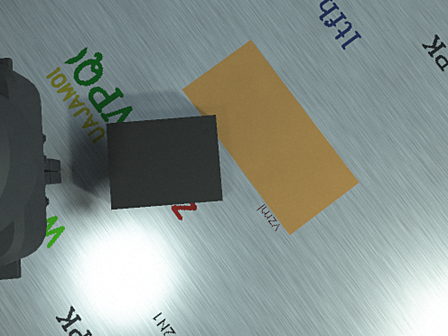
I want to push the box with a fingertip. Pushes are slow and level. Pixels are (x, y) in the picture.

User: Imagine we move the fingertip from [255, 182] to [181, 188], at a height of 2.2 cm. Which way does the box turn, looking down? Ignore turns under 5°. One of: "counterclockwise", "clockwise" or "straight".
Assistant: clockwise
